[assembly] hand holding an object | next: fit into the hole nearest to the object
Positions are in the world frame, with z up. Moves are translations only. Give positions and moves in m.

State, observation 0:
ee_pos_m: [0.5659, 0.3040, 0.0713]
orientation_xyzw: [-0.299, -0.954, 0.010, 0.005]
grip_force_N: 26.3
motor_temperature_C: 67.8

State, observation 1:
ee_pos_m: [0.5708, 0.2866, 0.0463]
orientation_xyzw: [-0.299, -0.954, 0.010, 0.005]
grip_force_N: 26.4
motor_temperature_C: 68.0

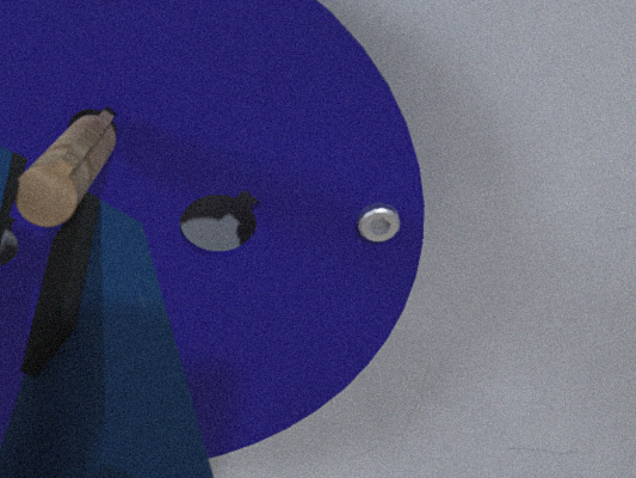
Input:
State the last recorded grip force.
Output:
26.4 N
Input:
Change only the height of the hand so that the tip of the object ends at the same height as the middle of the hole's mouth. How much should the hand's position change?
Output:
[0.0000, 0.0000, -0.0031]
